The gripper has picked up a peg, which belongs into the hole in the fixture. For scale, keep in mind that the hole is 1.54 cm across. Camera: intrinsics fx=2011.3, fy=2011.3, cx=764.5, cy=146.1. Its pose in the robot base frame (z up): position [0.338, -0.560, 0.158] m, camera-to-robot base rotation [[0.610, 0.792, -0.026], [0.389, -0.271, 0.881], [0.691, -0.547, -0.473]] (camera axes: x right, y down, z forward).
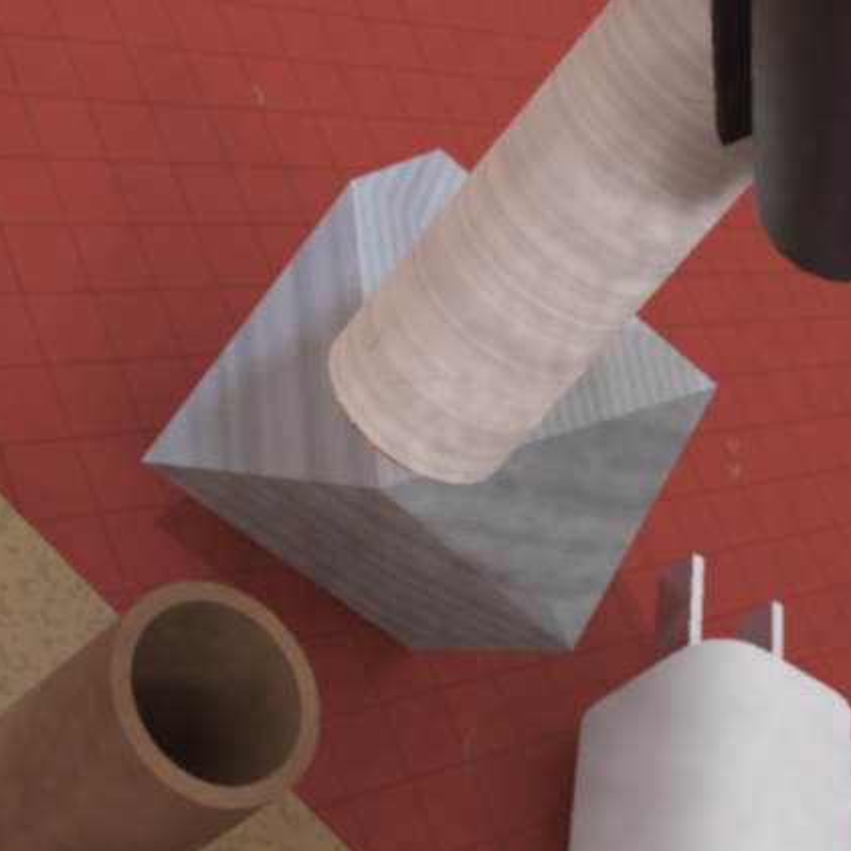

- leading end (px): (409, 412)
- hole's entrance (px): (218, 691)
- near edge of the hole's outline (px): (154, 744)
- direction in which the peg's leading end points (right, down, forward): [-0.62, 0.70, 0.36]
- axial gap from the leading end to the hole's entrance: 28.9 mm
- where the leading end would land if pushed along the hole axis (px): (190, 588)
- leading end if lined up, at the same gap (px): (446, 521)
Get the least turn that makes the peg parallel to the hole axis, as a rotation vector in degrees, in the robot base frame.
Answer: [6, 10, 0]
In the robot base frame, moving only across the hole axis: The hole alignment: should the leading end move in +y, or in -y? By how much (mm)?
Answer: 3.9 mm -y
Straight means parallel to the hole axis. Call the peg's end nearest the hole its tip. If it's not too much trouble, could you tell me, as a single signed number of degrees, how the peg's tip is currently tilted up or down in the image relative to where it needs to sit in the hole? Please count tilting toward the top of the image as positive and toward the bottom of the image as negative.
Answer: -10°
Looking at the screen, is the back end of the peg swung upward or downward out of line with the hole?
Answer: upward
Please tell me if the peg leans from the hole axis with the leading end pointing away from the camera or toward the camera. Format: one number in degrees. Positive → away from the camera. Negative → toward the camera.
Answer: -7
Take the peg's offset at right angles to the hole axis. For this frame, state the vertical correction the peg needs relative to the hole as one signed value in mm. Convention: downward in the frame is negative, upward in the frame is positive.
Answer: -7.8 mm
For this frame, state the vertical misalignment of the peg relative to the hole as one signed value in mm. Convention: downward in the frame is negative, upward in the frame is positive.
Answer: +7.8 mm
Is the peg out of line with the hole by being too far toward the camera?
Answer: No
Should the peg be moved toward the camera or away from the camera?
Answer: toward the camera
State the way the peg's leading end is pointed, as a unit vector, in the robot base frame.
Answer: [0.17, -0.11, -0.98]
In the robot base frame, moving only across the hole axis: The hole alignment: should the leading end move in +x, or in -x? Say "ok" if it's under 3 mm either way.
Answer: +x
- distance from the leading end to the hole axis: 8.8 mm
